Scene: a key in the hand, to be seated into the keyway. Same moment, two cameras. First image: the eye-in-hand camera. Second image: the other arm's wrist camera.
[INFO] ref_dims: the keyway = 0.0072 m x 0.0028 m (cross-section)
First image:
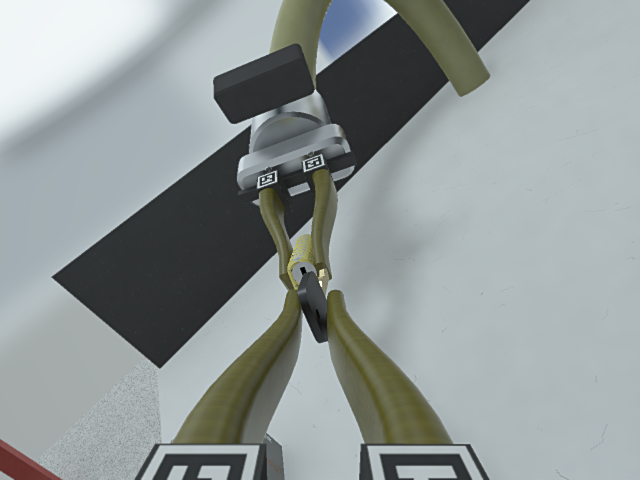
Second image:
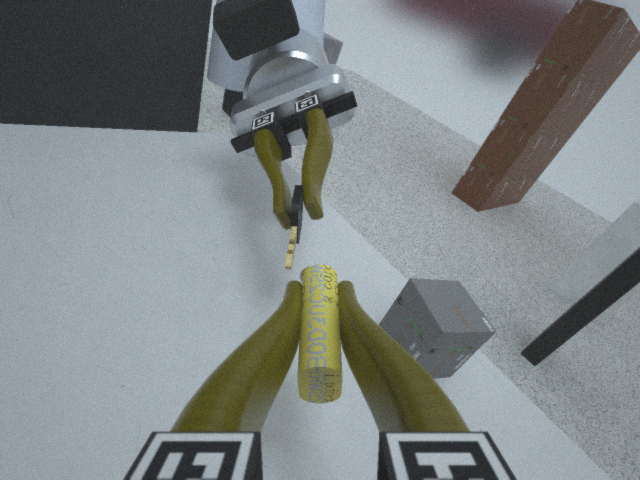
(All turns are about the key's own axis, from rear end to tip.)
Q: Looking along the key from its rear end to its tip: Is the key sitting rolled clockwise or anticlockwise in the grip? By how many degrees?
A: 22.2° anticlockwise

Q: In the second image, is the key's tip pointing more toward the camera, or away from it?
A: Toward
